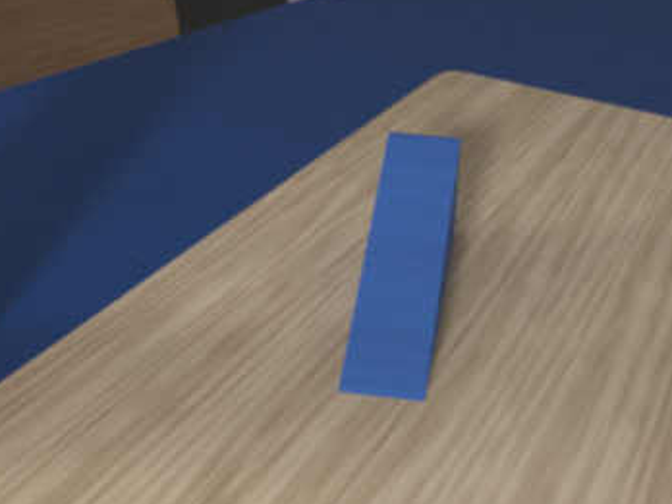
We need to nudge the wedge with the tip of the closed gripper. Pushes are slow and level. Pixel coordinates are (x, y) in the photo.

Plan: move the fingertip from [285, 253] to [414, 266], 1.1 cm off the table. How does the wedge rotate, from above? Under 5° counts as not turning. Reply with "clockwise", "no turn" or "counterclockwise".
counterclockwise
